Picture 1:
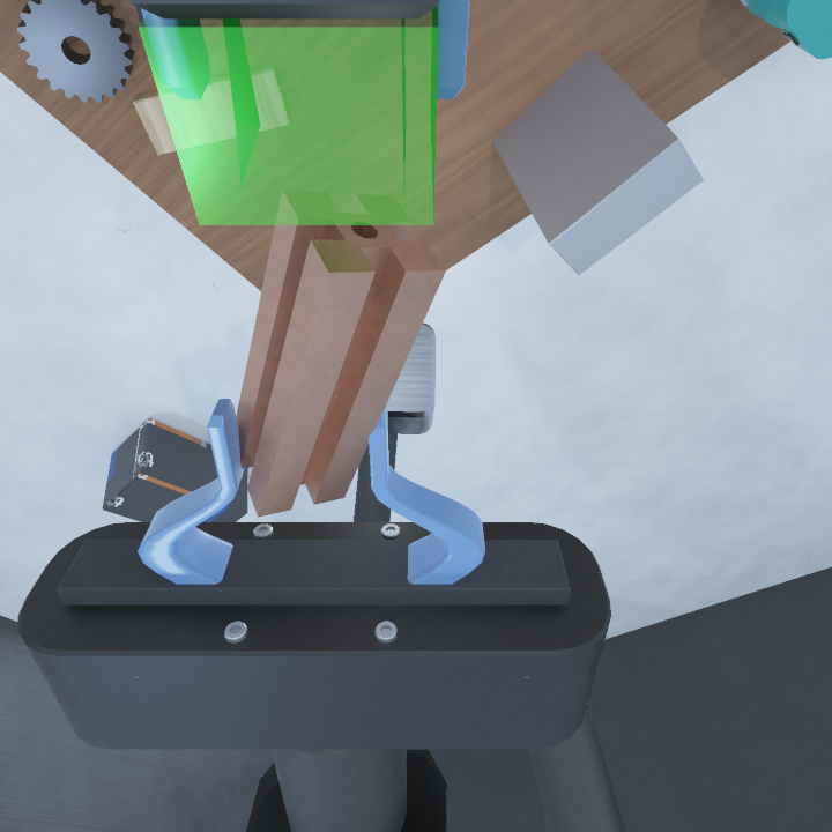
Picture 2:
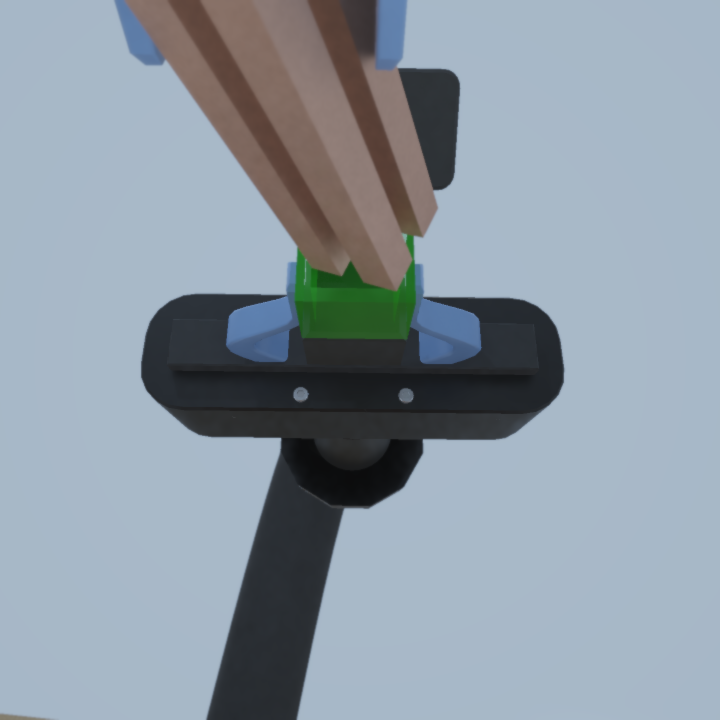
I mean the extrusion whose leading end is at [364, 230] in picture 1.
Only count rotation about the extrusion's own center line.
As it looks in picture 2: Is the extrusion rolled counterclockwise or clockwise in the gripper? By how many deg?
27° clockwise

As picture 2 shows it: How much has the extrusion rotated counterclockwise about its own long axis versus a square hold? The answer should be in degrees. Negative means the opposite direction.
-27

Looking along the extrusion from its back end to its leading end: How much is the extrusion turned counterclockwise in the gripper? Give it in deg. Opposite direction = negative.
-27
